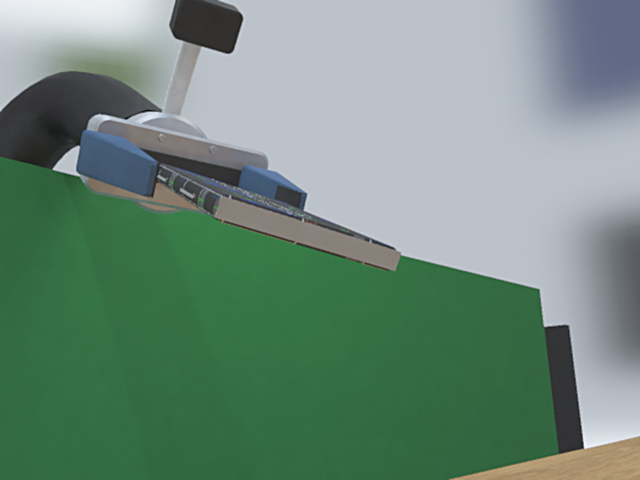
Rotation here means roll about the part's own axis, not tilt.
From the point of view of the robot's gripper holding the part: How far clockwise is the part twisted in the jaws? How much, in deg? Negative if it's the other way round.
-6
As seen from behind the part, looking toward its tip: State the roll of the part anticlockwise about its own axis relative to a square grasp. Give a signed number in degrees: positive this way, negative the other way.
+6
